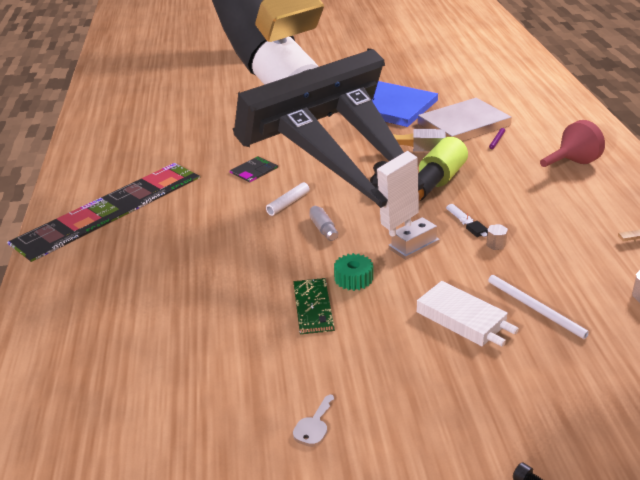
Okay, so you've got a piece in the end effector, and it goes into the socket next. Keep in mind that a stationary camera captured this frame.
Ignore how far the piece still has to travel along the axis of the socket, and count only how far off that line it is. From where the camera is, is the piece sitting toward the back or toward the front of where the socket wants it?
front

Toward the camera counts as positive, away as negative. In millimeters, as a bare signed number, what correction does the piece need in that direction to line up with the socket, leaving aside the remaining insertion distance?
-4.5

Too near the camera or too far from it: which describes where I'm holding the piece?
Too near the camera.

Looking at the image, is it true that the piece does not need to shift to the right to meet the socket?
No

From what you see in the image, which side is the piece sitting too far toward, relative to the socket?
The left

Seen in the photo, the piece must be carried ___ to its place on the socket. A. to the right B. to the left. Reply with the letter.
A

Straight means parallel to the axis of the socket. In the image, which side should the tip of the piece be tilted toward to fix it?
Left

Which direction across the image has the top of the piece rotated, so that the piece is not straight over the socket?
Left

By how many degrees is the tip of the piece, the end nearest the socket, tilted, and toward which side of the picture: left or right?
2.6° to the right

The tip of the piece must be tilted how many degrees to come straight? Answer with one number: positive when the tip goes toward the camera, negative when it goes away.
+10.3°

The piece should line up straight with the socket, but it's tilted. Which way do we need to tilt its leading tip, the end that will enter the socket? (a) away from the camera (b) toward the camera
b

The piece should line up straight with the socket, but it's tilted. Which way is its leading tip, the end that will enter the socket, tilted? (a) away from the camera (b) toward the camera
a
